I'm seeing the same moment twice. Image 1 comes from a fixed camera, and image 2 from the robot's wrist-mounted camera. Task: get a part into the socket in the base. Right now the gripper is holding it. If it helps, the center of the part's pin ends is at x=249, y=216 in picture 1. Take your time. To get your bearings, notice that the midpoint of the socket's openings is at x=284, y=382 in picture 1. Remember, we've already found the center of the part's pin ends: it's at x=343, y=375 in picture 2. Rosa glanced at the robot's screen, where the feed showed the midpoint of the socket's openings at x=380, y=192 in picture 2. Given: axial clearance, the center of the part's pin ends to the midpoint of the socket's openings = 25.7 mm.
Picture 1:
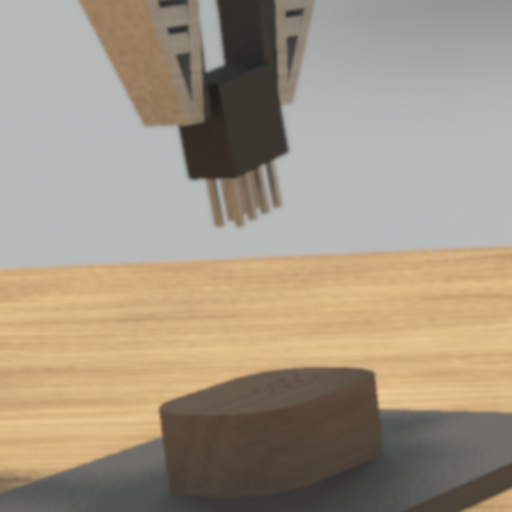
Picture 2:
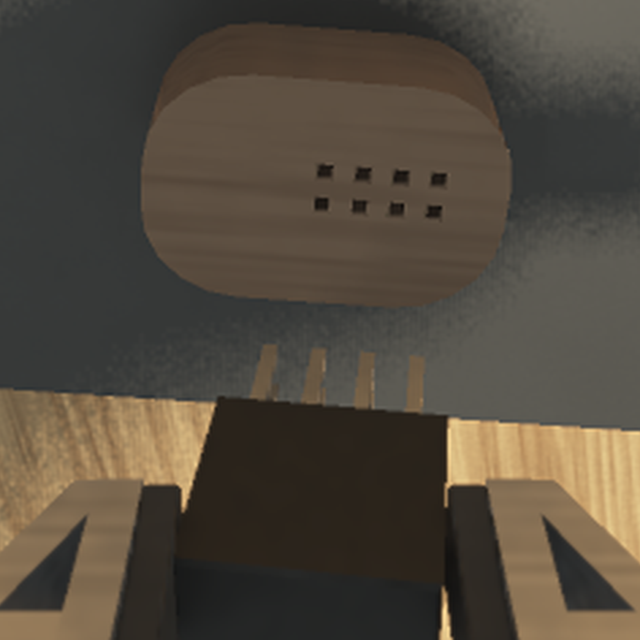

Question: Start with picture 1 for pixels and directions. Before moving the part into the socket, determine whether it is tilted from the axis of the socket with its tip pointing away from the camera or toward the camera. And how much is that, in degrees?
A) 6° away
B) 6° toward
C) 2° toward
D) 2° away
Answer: A

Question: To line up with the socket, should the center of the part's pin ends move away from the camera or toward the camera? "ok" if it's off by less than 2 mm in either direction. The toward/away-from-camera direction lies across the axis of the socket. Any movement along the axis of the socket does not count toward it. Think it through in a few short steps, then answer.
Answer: Picture 1: tip at x=249, y=216, socket at x=284, y=382
Picture 2: tip at x=343, y=375, socket at x=380, y=192
Let g be the gap along the axis, d the offset away from picture 1's camera, and s the offset to the right in picture 1
s ≈ -2.3 mm
In picture 1 it looks 24.7 mm out along the axis: 0.98 g + 0.18 d = 24.7
In picture 2 it looks -4.0 mm across the axis (right is positive): 0.9 d + 0.44 s = -4.0
Solving: g = 25.8 mm, d = -3.3 mm
=> away

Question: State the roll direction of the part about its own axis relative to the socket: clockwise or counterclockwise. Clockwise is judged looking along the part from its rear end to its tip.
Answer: counterclockwise

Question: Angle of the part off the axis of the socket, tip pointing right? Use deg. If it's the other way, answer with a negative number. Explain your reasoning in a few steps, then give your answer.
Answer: Tip at x=249, y=216
20 mm back along its center line: x=223, y=82
If it were straight, that would be at x=233, y=79
The difference has a component of 9.4 px left
At about 7.06 px/mm, that's 9.4 / 7.06 = 1.3 mm
Its rear end leans asin(1.3 / 20) = 4° that way, so its tip points right
=> 4

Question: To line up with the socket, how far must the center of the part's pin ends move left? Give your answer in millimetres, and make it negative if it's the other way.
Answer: -2.3

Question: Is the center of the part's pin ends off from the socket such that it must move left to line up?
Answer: no
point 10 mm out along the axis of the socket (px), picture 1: x=276, y=317
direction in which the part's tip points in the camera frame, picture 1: [0.12, 0.94, 0.32]
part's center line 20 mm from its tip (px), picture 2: x=308, y=608
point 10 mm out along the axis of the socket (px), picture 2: x=386, y=254
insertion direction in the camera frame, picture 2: [0.00, -0.40, 0.92]
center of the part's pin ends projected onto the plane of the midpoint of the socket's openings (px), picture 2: x=337, y=191
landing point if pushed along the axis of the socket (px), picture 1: x=269, y=388

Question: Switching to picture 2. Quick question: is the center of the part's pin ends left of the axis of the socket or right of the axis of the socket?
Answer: left
